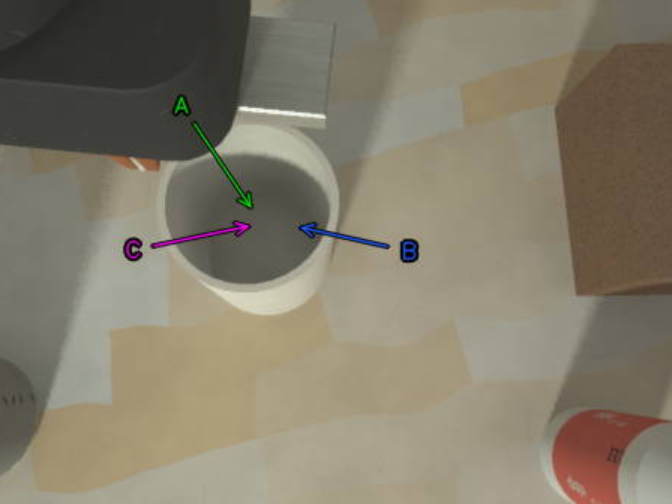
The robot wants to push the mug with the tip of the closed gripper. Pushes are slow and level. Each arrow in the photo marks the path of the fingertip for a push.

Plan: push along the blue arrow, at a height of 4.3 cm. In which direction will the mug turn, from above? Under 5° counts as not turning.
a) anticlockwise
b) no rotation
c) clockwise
b
